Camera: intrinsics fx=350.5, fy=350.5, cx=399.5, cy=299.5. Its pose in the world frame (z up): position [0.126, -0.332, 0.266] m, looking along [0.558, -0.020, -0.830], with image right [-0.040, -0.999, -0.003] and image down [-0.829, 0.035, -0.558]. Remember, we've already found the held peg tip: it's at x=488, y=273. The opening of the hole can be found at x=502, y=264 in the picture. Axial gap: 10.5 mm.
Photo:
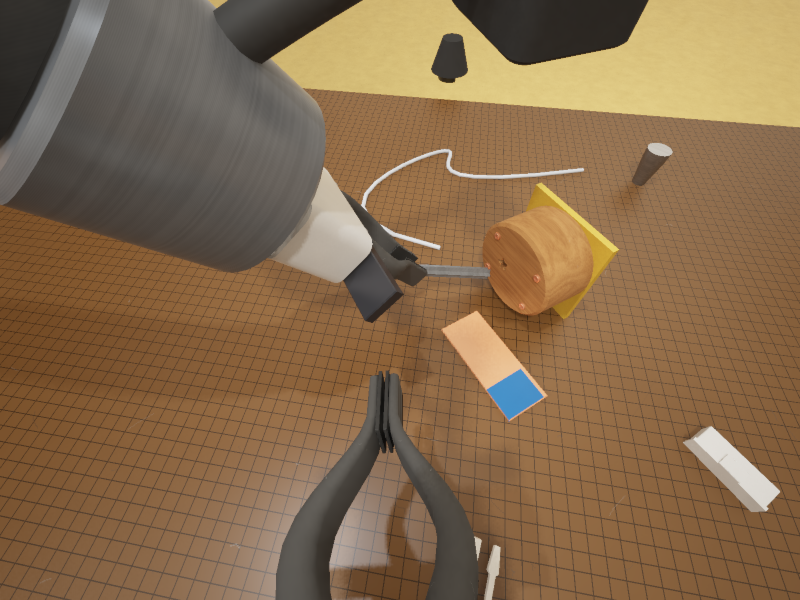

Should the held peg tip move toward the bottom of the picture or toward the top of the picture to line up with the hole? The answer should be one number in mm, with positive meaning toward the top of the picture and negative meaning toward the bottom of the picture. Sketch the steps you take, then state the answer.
Leading end at x=488, y=273, hole at x=502, y=264
Gap along the axis ≈ 10.5 mm
Pushed straight in, it lands at x=501, y=267
Its miss has a component of 2.3 px toward the bottom of the picture
Scale that way ≈ 1.51 px/mm
Offset = 2.3 / 1.51 = 1.5 mm
=> 1.5
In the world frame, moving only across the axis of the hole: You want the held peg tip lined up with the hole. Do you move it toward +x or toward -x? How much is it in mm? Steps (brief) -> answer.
Move toward the bottom of the picture ≈ -1.5 mm, along [-0.79, -0.37, -0.49]
Move further from the camera ≈ -3.0 mm, along [0.44, 0.21, -0.87]
x: -1.5 × -0.79 + -3.0 × 0.44 = -0.1 mm
=> -x, 0.1 mm
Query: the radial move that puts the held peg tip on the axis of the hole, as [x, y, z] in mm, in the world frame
[-0.1, 0.0, 3.3]
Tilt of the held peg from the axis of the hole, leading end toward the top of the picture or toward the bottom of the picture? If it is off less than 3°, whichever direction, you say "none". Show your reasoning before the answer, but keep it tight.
Leading end at x=488, y=273
30 mm back along its center line: x=446, y=271
If it were straight, that would be at x=449, y=290
The difference has a component of 18.7 px toward the top of the picture
At about 1.57 px/mm, that's 18.7 / 1.57 = 11.9 mm
Its rear end leans asin(11.9 / 30) = 23° that way, so its leading end points toward the bottom of the picture
=> down
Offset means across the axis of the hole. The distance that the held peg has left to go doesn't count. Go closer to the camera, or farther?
Closer.
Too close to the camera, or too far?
Too far.
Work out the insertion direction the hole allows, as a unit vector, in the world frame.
[0.43, -0.90, 0.00]
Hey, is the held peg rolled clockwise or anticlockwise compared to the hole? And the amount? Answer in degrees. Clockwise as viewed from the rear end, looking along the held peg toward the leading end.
Hard to tell from this view: somewhere between 48° clockwise and 11° clockwise. I'd look again from closer, or from another side.
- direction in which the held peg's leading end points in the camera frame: [0.96, 0.02, 0.27]
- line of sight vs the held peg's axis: 60°
